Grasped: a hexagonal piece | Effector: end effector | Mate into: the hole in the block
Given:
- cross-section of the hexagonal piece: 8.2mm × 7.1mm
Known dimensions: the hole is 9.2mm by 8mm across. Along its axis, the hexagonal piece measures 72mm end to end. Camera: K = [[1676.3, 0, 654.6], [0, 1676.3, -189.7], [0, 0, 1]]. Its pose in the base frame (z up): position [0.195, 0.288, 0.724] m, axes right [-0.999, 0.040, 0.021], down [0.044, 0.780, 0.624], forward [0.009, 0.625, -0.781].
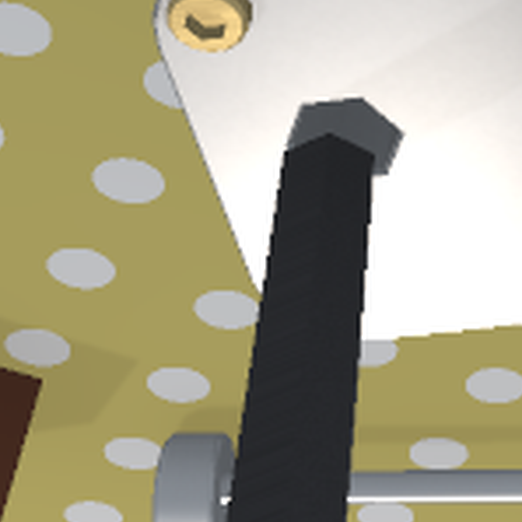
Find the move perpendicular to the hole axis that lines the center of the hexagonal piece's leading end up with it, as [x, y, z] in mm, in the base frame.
[-0.6, 0.3, 0.0]
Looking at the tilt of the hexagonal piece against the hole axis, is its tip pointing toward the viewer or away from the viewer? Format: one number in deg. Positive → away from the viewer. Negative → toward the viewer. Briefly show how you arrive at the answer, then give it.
Tip at (328, 171)
30 mm back along its center line: (293, 473)
If it were straight, that would be at (253, 504)
The difference has a component of 33.3 px toward the viewer
At about 9.84 px/mm, that's 33.3 / 9.84 = 3.4 mm
Its back end leans asin(3.4 / 30) = 7° that way, so its tip points away from the viewer
Final answer: 7
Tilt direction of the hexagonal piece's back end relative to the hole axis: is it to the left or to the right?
Right
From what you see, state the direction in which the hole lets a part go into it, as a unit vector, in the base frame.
[-0.01, 0.12, -0.99]
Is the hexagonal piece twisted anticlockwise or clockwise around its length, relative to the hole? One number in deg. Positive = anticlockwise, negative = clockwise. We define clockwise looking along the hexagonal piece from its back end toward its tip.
15
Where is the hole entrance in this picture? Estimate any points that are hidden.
(344, 140)
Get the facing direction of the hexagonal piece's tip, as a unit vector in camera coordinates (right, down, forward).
[-0.10, -0.45, 0.89]
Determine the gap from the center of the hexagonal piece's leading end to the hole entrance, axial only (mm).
3.9 mm
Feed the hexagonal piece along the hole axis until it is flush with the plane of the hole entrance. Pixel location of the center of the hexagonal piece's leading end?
(336, 137)
